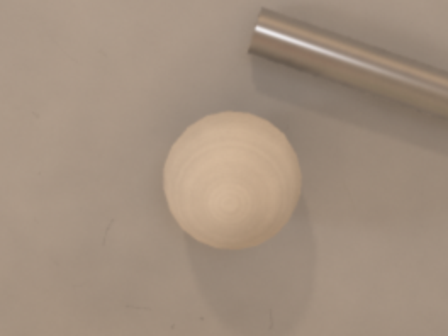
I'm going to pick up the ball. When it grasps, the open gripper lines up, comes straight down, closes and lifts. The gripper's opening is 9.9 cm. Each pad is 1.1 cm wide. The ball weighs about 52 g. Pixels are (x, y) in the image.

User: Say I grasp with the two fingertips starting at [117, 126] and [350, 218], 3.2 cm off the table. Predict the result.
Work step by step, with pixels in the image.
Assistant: Way in: clear.
The fingers overlap it by 2.3 cm from their tips.
Width at the pads: 5.3 cm
Once gripped, the pads press on it about 10° from head-on.
Weight: about 52 g
Center of mass: [232, 180], 0.5 cm horizontally from the middle of where it's gripped
The pads can hold that.
Answer: It's held firmly, and lifts cleanly.
